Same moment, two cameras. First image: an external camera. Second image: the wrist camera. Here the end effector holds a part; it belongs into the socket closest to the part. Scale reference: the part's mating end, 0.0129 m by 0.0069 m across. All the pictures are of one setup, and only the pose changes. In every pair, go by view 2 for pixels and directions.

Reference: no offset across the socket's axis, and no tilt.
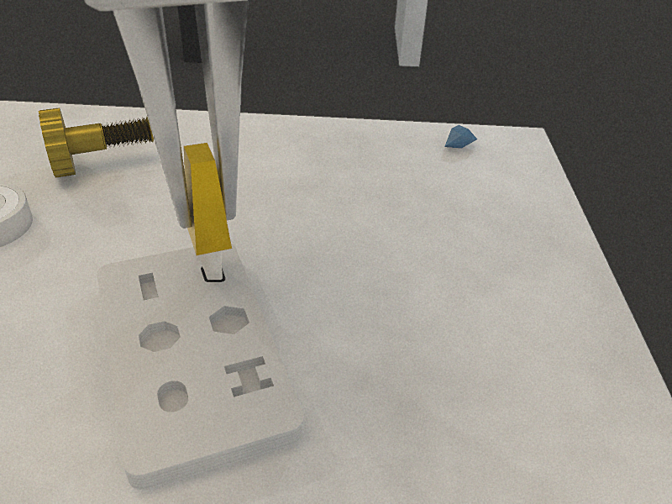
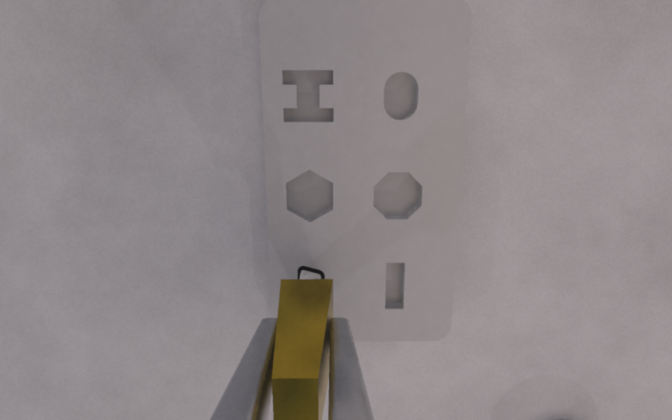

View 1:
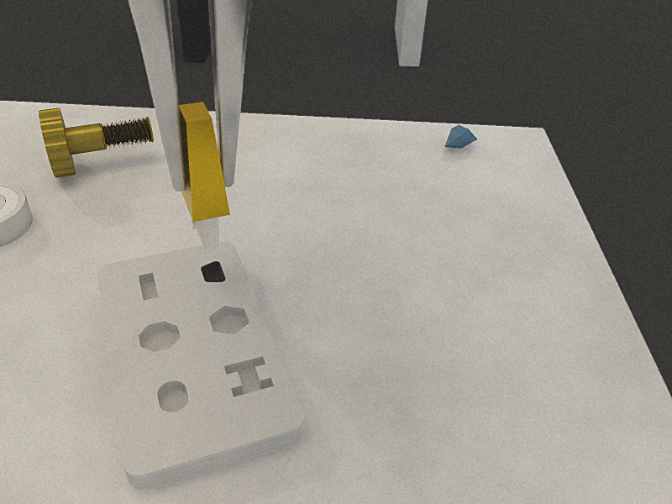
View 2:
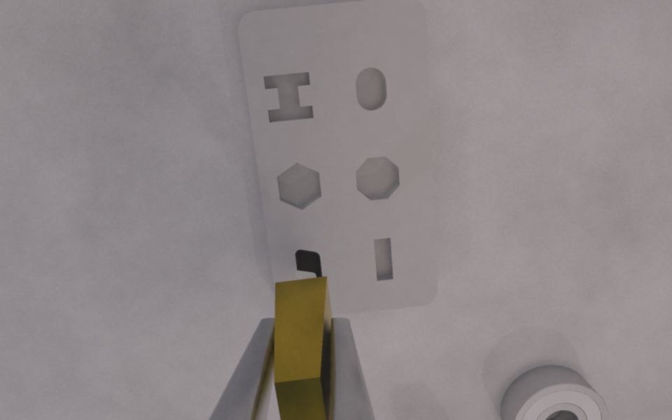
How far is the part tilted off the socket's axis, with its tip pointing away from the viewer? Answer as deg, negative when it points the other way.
0

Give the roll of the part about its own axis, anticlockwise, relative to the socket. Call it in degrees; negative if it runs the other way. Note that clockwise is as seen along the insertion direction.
1

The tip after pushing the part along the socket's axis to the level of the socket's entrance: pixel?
[308, 266]
